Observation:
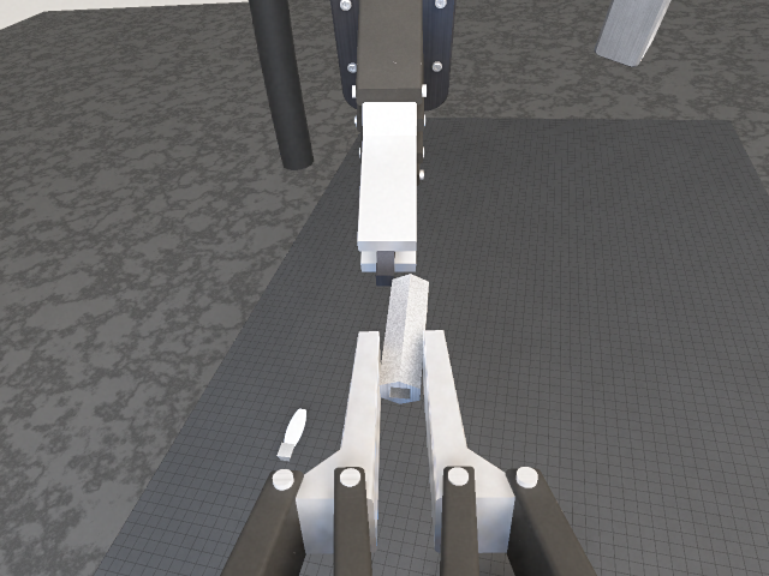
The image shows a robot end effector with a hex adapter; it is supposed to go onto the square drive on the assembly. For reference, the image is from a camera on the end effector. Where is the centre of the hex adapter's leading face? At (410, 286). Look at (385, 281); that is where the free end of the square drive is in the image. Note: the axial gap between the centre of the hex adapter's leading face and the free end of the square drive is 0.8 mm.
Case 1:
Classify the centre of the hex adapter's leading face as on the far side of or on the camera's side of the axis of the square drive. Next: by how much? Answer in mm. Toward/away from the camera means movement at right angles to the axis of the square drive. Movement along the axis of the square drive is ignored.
far side, 1.8 mm
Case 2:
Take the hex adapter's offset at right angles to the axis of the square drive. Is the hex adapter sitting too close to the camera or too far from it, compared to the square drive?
Too far
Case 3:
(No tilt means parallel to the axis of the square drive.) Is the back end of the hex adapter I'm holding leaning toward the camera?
Yes.
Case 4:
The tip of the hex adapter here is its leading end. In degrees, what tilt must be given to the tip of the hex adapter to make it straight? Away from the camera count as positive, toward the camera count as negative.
-2.9°
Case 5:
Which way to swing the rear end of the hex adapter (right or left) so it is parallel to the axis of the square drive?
right
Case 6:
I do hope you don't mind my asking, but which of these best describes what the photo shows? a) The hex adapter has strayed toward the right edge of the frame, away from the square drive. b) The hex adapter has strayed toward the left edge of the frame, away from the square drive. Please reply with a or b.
a
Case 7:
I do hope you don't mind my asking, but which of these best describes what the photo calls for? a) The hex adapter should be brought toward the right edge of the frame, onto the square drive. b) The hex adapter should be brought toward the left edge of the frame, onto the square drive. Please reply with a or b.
b
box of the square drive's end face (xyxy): [375, 275, 394, 286]
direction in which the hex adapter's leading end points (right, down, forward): [0.11, -0.78, 0.61]
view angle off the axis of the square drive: 53.8 degrees
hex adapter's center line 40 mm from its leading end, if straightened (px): (410, 391)
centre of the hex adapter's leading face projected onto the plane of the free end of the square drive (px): (410, 284)
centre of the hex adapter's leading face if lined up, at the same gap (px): (385, 282)
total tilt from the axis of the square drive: 5.4 degrees
